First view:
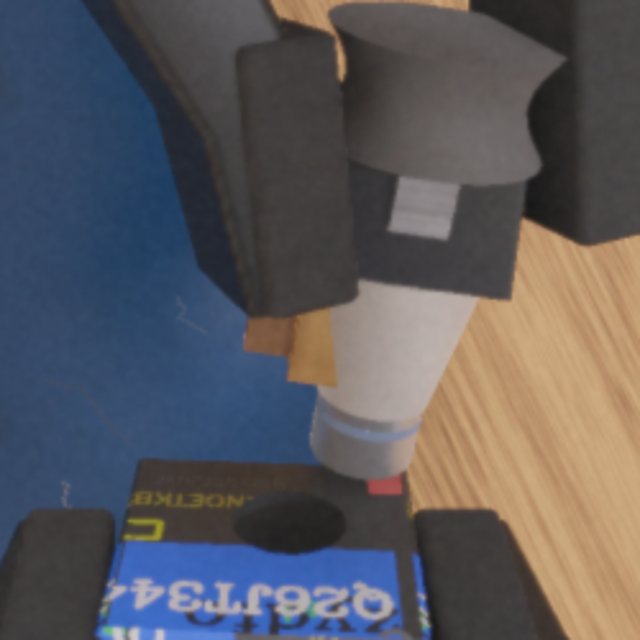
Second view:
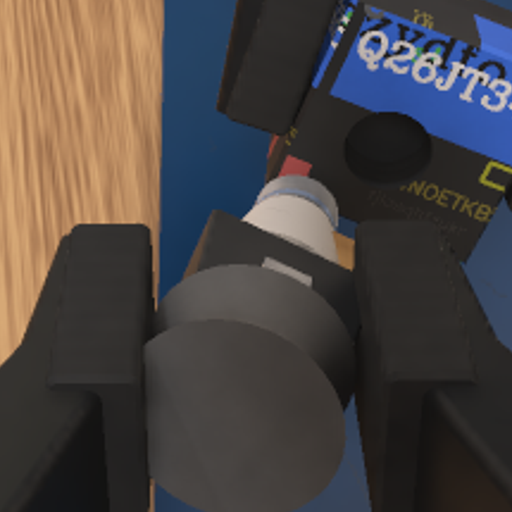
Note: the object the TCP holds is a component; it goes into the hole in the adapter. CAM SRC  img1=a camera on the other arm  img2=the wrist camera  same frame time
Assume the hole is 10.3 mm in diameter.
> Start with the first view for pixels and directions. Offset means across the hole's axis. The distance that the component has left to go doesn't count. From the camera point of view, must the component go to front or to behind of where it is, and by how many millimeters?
To front, 12 mm

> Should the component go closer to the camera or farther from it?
Closer

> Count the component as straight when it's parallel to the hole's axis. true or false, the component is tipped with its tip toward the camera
false

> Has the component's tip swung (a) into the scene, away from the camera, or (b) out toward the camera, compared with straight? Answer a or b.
a
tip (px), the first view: (359, 451)
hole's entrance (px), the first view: (288, 521)
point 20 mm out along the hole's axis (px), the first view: (294, 316)
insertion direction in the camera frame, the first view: [0.00, 0.92, 0.39]
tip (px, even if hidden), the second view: (297, 211)
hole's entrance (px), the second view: (388, 150)
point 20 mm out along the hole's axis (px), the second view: (394, 244)
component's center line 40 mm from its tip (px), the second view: (233, 411)
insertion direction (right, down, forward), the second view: [0.11, -0.37, 0.92]
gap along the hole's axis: 1 mm
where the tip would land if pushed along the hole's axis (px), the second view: (297, 208)
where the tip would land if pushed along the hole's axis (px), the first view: (359, 458)
